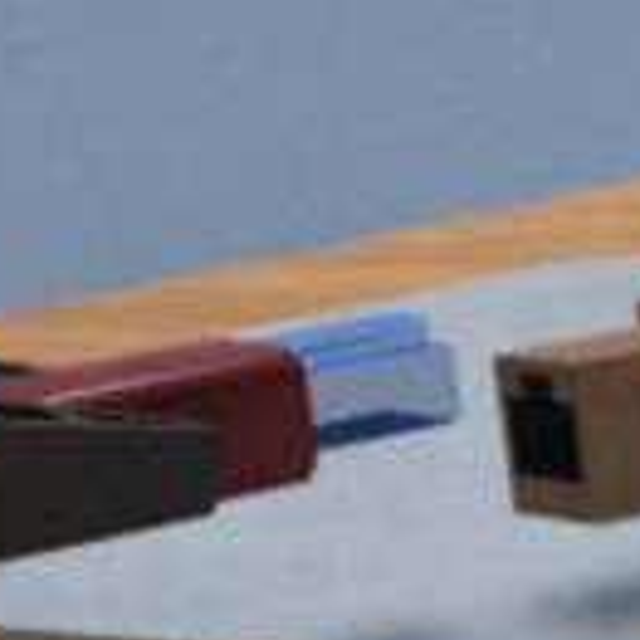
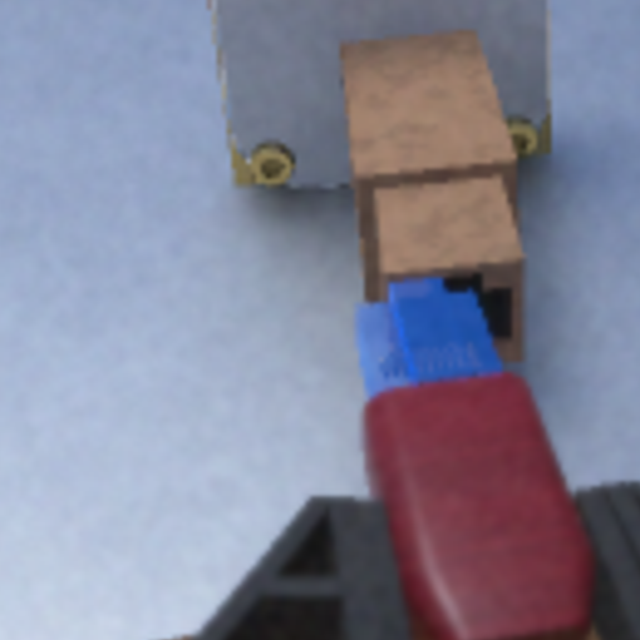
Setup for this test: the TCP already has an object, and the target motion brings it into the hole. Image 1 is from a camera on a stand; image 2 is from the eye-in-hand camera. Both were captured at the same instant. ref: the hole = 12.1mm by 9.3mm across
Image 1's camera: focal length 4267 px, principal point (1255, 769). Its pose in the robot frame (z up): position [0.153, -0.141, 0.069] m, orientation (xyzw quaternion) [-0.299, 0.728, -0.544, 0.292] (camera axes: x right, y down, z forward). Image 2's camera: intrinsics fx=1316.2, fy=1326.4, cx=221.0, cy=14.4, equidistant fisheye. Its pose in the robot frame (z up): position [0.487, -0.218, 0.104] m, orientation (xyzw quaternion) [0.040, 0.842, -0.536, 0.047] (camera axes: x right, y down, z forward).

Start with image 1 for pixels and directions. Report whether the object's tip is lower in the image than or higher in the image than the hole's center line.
higher
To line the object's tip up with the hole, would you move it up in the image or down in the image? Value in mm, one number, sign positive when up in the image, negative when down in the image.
-7.3
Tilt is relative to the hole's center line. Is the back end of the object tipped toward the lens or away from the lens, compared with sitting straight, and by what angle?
Toward the lens, 5°
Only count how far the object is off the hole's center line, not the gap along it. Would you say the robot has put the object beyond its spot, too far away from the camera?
Yes
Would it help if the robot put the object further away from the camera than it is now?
No
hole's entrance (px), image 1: (543, 439)
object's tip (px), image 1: (421, 376)
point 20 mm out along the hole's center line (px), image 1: (332, 483)
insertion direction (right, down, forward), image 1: [0.78, -0.23, 0.59]
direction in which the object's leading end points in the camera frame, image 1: [0.72, -0.24, 0.65]
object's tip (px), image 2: (415, 323)
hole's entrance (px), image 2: (456, 319)
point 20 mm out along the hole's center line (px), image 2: (481, 449)
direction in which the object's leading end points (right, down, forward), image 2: [-0.06, -0.42, 0.91]
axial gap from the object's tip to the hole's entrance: 8.1 mm
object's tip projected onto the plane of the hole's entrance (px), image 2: (407, 274)
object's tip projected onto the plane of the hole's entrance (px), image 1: (504, 360)
